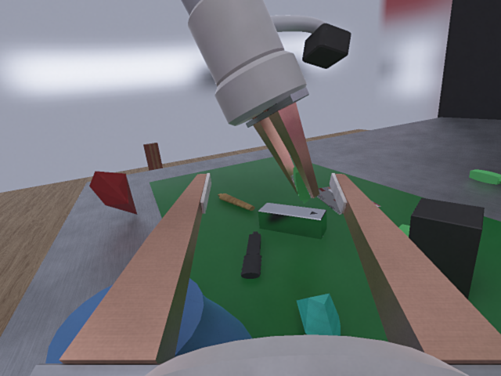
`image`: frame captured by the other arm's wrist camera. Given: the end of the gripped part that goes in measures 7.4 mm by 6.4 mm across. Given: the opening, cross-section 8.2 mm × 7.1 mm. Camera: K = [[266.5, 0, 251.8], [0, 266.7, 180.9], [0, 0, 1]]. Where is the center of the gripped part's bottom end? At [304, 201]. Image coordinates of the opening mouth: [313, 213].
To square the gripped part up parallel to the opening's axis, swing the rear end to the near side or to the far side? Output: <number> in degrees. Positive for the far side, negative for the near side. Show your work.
If it were straight, the gripped part would be seen about 67° from end-on
It's seen about 48° from end-on
Its rear end leans 67 - 48 = 19° to the near side, so its tip points to the far side
=> 19
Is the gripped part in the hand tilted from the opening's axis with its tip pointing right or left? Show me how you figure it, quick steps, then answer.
Tip at [304, 201]
30 mm back along its center line: [301, 178]
If it were straight, that would be at [304, 173]
The difference has a component of 3.1 px left
At about 1.04 px/mm, that's 3.1 / 1.04 = 3.0 mm
Its rear end leans asin(3.0 / 30) = 6° that way, so its tip points right
=> Right
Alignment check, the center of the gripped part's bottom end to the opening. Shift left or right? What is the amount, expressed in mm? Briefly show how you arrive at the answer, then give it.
Tip at [304, 201], opening at [313, 213]
Gap along the axis ≈ 9.9 mm
Pushed straight in, it lands at [305, 210]
Its miss has a component of 8.0 px left
Scale that way ≈ 0.99 px/mm
Offset = 8.0 / 0.99 = 8.1 mm
=> Right, 8.1 mm
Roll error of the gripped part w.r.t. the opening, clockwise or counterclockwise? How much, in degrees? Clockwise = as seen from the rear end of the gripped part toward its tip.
Can't tell exactly from this view: somewhere between 5 degrees clockwise and 59 degrees counterclockwise. I'd look again from closer, or from another side.
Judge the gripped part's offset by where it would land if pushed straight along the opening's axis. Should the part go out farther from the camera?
No
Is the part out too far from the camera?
Yes
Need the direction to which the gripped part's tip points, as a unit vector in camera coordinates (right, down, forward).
[0.24, 0.78, 0.58]
